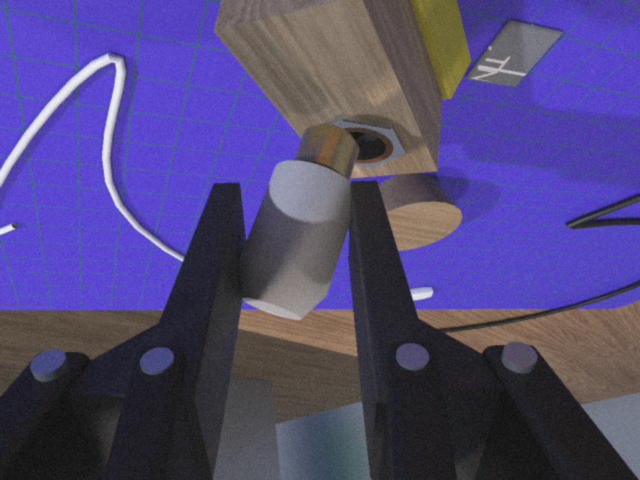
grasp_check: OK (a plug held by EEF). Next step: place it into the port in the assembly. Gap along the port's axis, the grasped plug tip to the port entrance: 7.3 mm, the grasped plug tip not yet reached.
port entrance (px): (359, 146)
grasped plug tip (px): (333, 135)
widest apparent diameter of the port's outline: 53 px
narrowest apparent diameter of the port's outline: 28 px
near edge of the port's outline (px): (361, 132)
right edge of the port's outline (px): (385, 149)
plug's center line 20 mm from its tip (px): (308, 205)
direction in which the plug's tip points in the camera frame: [0.31, -0.90, 0.29]
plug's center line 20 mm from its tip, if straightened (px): (323, 207)
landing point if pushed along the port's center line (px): (337, 110)
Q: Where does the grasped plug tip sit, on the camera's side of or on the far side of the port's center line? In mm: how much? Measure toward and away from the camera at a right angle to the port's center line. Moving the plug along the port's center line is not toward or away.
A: 16.1 mm to the camera's side
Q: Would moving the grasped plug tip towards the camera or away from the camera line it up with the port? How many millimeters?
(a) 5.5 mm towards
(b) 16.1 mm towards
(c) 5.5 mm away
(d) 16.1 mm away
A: d
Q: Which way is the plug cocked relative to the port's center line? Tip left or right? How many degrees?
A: 10.5° right
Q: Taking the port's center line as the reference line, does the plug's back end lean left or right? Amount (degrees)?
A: 10.5° left
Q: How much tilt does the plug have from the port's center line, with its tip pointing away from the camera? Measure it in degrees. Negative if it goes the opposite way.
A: -2.4
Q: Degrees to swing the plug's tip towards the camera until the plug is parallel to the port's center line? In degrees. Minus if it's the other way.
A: -2.4
